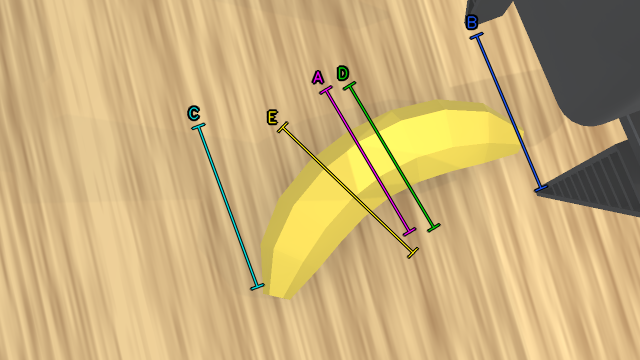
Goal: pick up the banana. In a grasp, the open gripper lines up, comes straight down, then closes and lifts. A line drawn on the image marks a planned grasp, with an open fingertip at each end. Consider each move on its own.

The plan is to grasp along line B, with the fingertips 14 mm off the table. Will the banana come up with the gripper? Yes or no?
No

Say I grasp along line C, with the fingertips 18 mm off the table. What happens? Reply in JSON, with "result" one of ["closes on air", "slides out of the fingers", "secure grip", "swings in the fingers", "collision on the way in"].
{"result": "closes on air"}

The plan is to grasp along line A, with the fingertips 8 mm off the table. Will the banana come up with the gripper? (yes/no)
yes

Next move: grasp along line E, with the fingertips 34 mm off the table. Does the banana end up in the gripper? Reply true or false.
false
